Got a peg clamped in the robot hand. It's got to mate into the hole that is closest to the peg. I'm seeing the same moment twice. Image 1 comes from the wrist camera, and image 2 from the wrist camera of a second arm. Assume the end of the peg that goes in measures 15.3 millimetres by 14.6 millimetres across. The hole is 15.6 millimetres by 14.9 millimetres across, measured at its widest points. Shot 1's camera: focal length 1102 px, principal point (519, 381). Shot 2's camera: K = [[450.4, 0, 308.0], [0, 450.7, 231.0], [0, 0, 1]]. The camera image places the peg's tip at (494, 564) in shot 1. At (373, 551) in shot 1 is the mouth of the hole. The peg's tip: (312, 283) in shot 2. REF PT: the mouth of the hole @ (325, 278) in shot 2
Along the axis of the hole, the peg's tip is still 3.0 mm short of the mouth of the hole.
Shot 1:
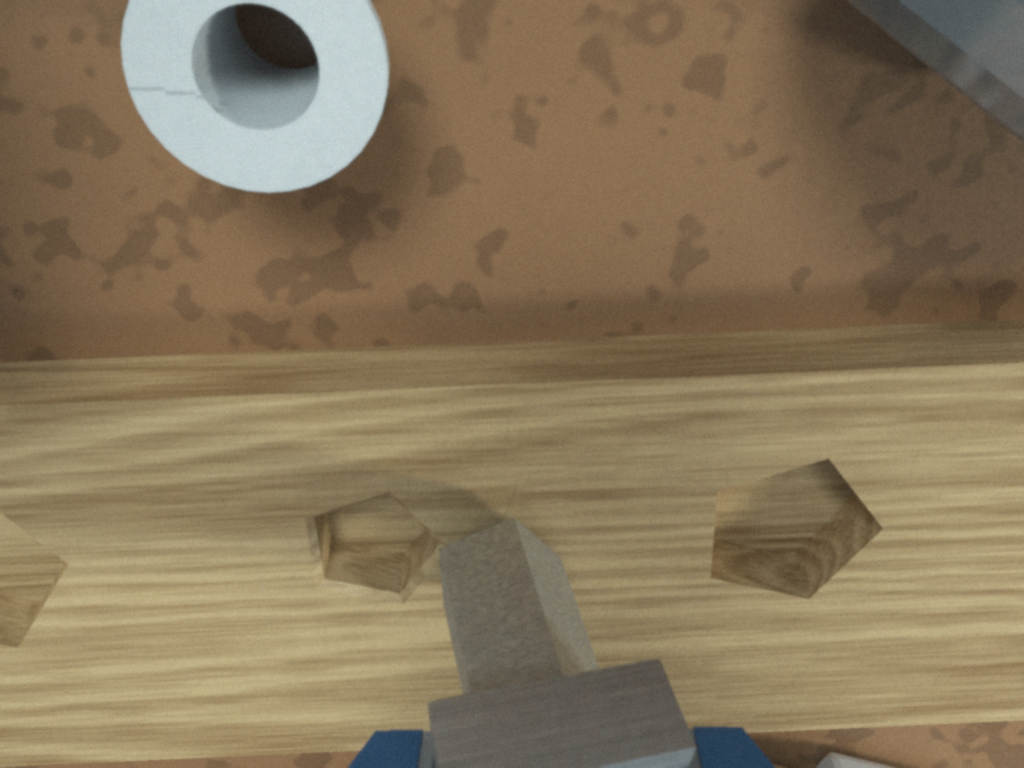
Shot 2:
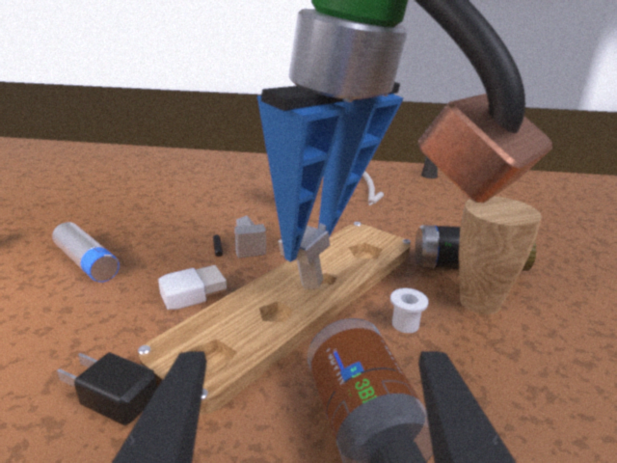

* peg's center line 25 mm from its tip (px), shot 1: (541, 736)
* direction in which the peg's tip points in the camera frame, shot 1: [-0.21, -0.57, 0.79]
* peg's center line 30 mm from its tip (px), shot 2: (305, 246)
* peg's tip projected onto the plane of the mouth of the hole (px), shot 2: (311, 286)
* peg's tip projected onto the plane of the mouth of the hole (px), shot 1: (493, 548)
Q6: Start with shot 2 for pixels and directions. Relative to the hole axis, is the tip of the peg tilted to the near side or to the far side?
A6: far side
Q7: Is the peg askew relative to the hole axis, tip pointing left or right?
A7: right
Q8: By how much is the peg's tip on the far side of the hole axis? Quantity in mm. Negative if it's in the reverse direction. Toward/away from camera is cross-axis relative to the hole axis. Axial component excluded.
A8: -11.6
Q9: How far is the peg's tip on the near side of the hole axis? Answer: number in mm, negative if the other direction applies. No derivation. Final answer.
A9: +11.6
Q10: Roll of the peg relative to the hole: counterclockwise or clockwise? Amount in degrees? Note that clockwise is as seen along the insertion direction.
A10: 0°
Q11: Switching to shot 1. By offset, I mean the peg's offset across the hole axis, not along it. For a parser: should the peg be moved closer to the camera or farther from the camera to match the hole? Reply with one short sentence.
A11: It should be moved farther from the camera.
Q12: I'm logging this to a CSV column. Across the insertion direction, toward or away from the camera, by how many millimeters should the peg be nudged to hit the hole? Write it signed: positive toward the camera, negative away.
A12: -1.2
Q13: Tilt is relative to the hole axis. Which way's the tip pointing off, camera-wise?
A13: Toward the camera.
